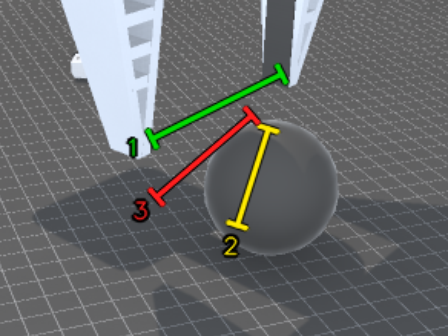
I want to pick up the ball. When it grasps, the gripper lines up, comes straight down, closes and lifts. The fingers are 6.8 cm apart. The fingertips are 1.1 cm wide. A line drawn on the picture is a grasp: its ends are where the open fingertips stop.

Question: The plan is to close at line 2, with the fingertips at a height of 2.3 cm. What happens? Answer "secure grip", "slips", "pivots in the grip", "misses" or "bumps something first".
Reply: secure grip
